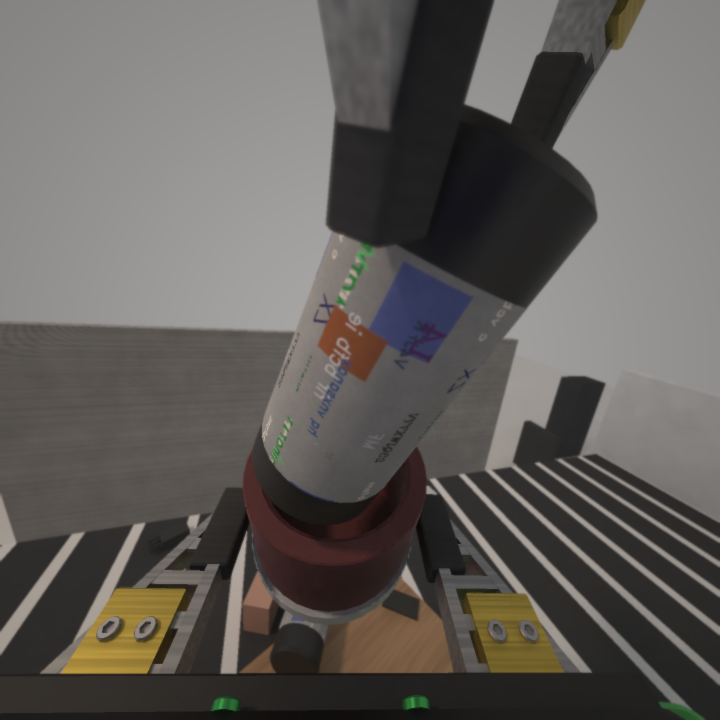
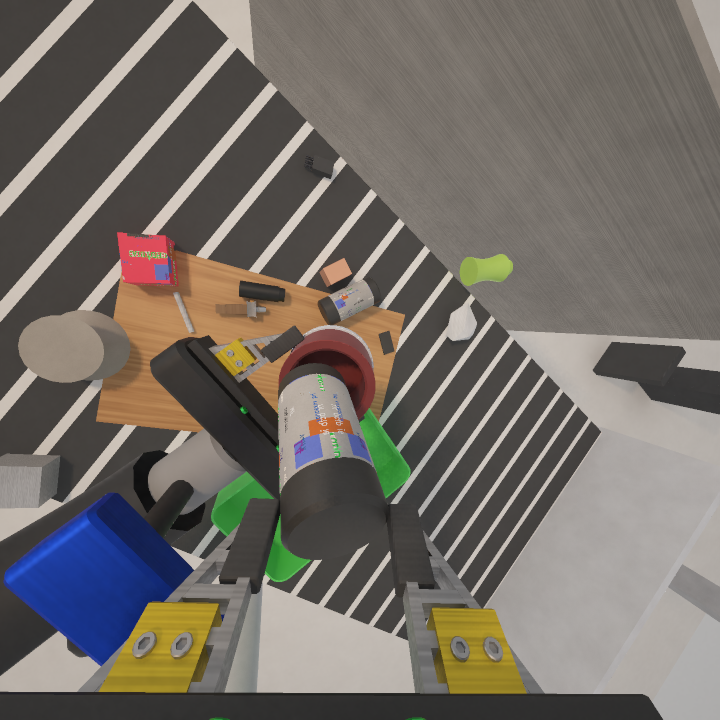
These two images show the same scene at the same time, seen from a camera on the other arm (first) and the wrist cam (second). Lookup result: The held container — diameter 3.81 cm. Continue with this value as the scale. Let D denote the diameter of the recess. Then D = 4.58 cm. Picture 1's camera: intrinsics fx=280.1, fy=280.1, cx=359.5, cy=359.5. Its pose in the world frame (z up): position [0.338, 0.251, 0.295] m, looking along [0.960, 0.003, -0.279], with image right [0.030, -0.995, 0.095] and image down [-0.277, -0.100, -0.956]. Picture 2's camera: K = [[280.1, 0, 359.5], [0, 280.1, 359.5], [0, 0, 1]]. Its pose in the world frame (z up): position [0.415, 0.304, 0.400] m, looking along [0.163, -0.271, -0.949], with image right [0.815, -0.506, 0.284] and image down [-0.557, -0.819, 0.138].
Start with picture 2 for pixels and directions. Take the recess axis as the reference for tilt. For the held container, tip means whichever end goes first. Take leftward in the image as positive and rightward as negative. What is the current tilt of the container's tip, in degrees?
16°
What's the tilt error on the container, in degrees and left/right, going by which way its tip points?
16° left
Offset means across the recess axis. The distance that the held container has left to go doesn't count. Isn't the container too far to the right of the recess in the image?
No
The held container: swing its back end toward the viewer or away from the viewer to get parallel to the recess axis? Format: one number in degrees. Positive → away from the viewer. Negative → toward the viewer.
-11
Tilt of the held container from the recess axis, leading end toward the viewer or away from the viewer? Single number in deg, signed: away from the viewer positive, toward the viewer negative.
-11
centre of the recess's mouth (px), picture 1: [337, 461]
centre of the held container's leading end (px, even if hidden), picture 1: [317, 461]
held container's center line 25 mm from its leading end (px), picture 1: [350, 402]
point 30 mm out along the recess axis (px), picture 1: [342, 391]
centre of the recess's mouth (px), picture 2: [327, 387]
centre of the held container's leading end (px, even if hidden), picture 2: [312, 389]
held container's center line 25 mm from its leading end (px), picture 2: [317, 419]
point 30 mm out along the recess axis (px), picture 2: [322, 410]
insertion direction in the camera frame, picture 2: [-0.03, -0.30, 0.95]
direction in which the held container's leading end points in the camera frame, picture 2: [-0.25, -0.53, 0.81]
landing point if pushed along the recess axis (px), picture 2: [313, 384]
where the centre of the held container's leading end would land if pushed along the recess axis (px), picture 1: [317, 476]
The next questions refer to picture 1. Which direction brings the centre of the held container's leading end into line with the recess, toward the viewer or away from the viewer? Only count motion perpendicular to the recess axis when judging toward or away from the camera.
away
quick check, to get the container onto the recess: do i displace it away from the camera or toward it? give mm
away from the camera, 5 mm
